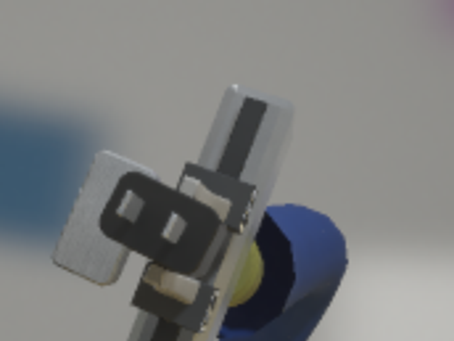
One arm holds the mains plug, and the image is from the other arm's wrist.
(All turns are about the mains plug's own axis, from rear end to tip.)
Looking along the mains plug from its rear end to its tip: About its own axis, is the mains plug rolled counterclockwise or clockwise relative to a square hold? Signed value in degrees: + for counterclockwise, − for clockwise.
6

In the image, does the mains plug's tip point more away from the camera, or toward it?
Toward
